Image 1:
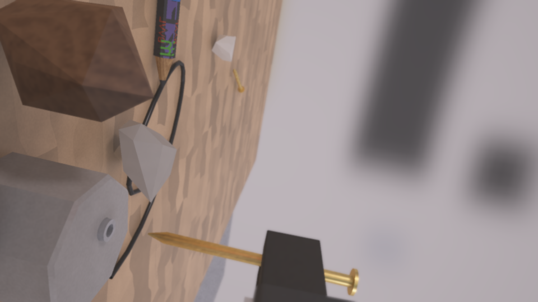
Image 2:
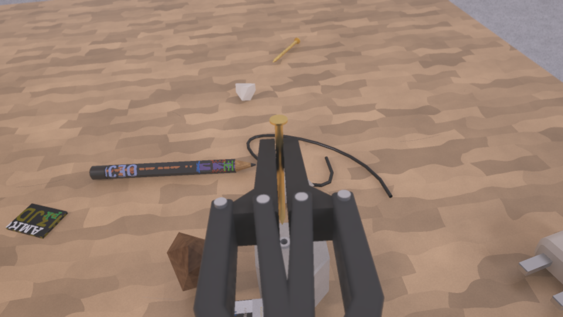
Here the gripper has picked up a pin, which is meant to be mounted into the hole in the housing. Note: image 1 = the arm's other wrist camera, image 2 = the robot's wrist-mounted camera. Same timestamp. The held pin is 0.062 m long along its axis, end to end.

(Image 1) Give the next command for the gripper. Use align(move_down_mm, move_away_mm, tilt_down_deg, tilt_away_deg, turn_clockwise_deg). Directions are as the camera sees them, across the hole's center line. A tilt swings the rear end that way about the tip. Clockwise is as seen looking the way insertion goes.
align(1.7, -1.8, 0, -4, 0)
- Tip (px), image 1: [148, 233]
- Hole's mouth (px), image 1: [109, 230]
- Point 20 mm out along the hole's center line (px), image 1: [175, 246]
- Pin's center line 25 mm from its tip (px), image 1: [230, 253]
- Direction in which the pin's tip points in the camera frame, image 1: [-0.97, -0.23, 0.01]
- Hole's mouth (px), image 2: [284, 241]
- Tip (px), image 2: [282, 224]
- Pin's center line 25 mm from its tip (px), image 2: [280, 187]
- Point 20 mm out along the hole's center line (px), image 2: [281, 215]
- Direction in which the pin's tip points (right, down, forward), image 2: [0.03, 0.80, 0.59]
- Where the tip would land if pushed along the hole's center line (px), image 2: [283, 237]
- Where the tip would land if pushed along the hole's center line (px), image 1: [114, 225]
